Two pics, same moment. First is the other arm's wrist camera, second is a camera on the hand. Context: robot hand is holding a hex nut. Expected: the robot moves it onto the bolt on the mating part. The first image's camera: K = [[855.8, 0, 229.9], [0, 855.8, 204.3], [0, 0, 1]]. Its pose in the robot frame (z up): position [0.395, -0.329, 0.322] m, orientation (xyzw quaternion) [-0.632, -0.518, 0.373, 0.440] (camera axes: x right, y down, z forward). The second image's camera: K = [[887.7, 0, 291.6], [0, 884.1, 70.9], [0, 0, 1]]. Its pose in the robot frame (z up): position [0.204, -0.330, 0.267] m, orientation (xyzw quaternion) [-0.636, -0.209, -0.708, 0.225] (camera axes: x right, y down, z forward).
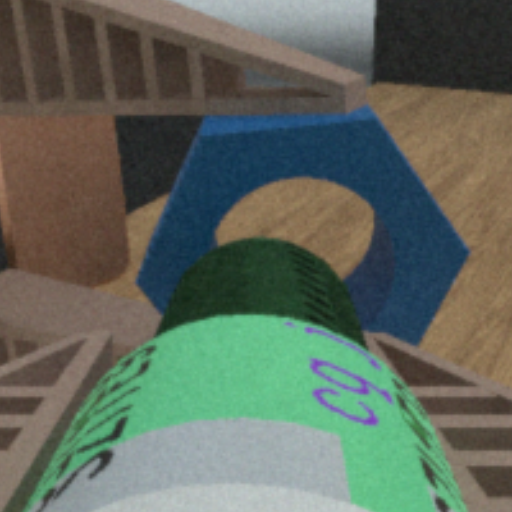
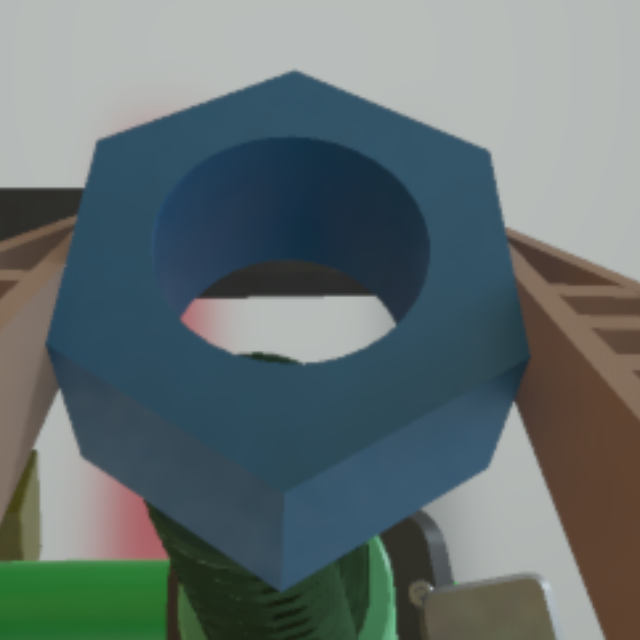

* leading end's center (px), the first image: (301, 268)
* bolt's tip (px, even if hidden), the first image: (260, 326)
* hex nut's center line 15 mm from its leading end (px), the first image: (295, 232)
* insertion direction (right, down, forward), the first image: [-0.05, 0.17, -0.98]
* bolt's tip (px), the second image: (246, 446)
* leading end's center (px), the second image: (287, 357)
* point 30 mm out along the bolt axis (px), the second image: (200, 277)
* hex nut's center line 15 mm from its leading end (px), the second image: (289, 272)
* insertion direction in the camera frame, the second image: [0.09, 0.75, 0.66]
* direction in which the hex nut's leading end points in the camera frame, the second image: [-0.02, 0.74, 0.67]
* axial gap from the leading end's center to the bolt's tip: 7.6 mm
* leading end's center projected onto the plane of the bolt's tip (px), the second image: (294, 394)
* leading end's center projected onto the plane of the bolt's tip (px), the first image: (303, 283)
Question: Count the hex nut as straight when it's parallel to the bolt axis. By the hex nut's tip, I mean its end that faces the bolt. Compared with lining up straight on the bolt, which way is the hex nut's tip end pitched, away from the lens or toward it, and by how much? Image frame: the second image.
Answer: Away from the lens, 2°
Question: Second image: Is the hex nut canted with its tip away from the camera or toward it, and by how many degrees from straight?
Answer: Tip away from the camera, 2°
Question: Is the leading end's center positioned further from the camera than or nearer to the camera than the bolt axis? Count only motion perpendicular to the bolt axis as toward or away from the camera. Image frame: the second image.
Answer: further
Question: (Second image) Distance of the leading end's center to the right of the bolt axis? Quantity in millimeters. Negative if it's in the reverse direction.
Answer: 6.2
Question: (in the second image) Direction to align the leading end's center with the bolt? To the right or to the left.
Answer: left
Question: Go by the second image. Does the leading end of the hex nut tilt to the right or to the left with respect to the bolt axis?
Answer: left
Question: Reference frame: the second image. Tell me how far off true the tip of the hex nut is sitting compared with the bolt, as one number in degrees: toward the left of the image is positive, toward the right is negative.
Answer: 6°
